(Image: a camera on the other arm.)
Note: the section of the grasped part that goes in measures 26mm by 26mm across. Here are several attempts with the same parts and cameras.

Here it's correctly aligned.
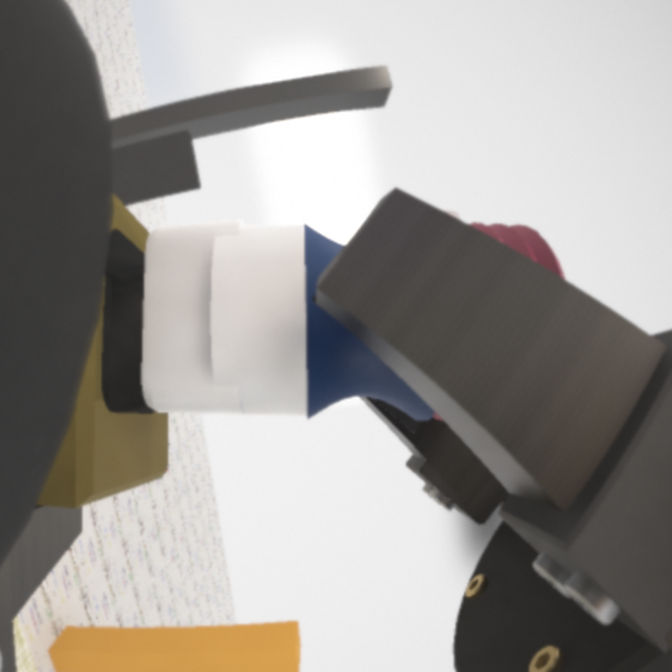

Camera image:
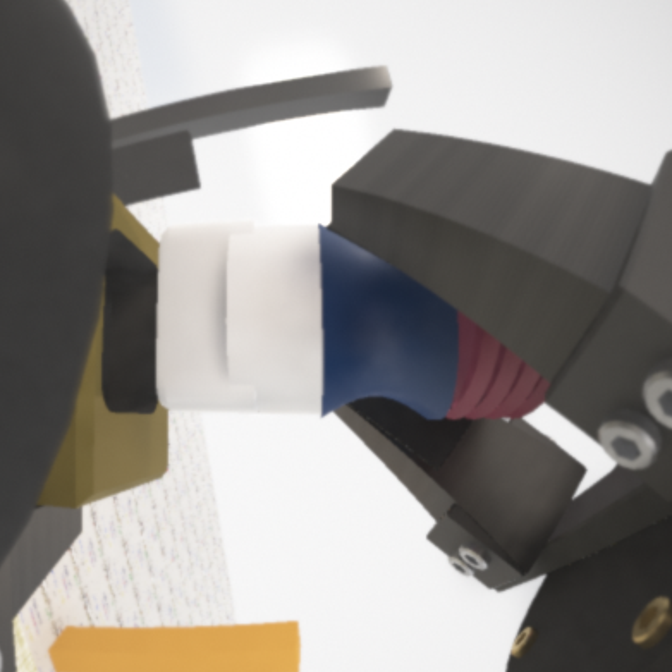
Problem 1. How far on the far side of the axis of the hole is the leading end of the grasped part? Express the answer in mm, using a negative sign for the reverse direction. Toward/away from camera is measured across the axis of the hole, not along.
0
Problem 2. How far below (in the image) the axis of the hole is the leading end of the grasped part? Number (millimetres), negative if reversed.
0
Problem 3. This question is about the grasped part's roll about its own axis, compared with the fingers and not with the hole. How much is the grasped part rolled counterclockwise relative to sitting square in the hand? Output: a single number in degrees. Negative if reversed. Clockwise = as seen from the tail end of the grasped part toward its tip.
25
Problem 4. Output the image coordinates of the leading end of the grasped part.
(181, 326)
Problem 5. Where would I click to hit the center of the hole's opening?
(136, 328)

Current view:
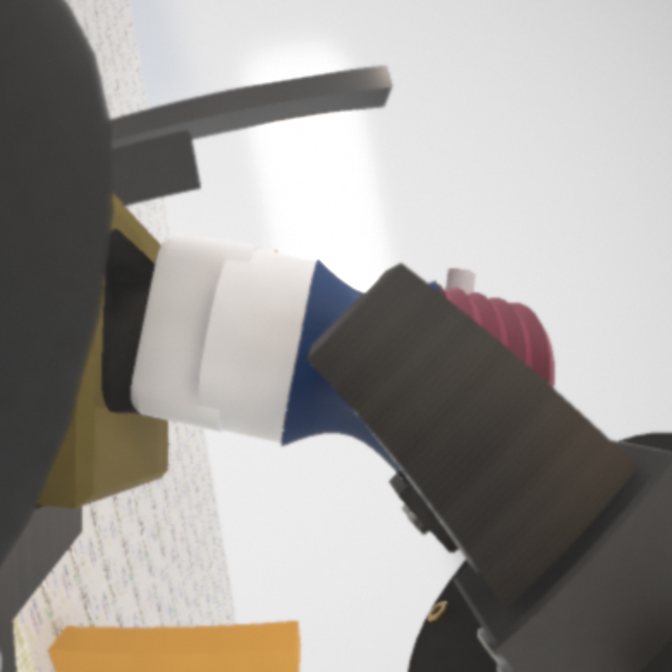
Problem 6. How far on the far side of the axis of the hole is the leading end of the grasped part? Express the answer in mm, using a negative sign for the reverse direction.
2
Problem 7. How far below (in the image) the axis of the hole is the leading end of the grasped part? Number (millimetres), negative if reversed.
0
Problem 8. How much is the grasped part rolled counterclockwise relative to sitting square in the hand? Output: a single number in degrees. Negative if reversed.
0
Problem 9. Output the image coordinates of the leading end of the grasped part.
(170, 328)
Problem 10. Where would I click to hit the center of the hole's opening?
(136, 328)

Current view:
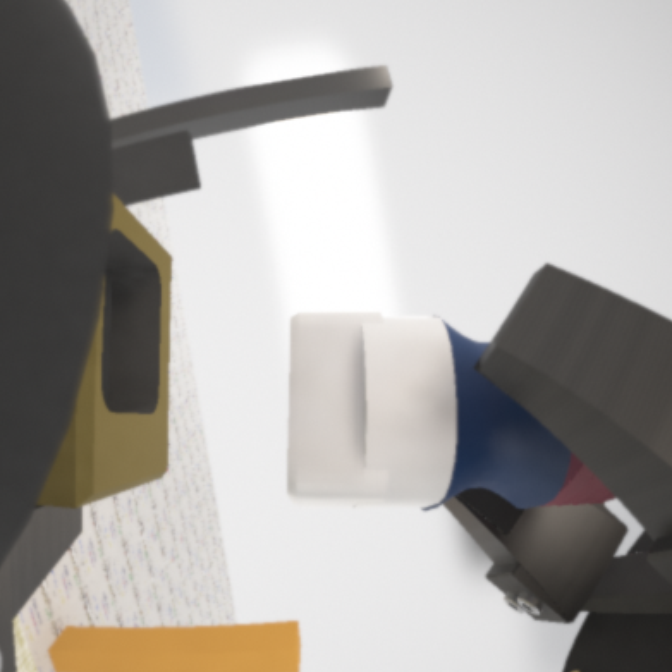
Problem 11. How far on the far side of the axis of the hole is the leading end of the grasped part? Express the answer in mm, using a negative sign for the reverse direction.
2
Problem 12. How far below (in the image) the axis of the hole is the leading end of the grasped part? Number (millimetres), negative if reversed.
14
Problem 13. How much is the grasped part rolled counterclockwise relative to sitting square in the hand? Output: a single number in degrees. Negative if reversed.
4
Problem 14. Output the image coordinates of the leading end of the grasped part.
(292, 416)
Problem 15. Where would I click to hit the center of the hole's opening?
(136, 328)

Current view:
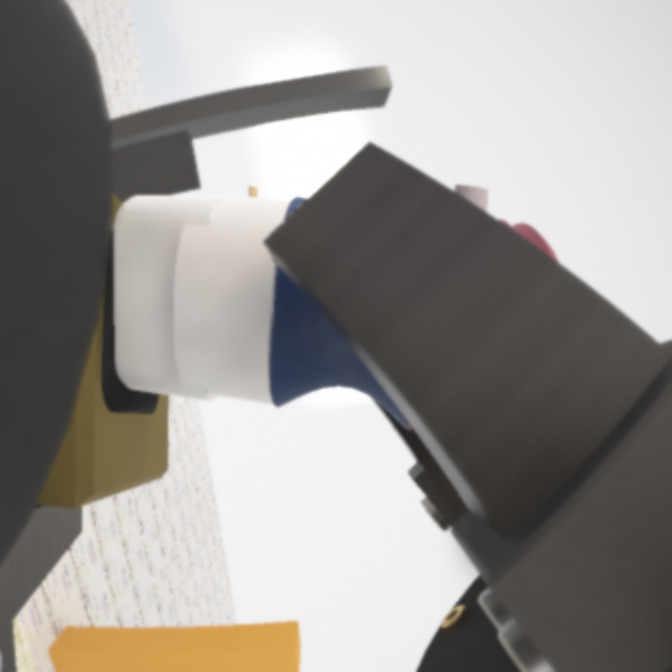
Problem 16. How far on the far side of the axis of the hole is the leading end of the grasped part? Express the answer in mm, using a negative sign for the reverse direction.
-3
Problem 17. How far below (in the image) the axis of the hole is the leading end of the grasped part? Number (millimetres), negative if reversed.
-7
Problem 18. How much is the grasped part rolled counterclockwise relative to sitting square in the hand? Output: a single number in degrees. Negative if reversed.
22
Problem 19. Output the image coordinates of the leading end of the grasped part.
(155, 284)
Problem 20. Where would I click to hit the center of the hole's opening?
(136, 328)

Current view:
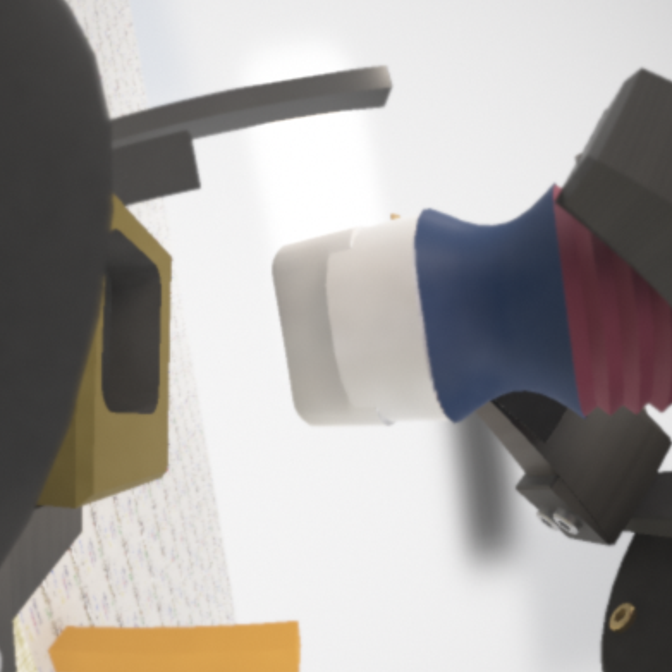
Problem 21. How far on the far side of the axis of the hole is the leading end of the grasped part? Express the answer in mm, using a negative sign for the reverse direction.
4
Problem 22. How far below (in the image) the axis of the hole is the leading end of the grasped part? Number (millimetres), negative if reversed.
1
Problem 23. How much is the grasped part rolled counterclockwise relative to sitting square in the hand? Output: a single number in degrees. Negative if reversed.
21
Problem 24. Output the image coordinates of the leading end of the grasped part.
(327, 329)
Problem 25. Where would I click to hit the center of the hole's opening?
(136, 328)

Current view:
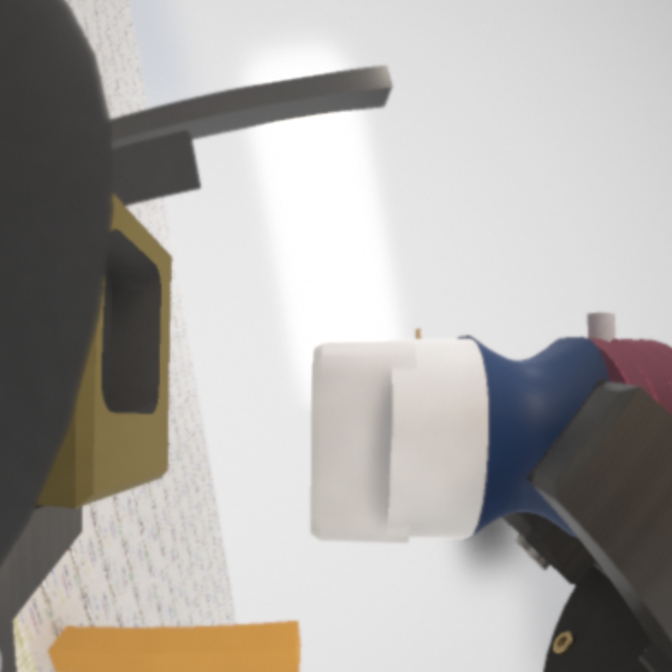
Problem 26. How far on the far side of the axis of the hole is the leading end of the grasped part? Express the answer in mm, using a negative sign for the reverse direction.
-1
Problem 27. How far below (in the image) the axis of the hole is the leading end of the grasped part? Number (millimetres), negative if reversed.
16
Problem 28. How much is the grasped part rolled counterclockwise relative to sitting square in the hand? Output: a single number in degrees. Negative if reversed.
0
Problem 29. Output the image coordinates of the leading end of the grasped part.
(319, 432)
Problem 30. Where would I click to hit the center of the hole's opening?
(136, 328)
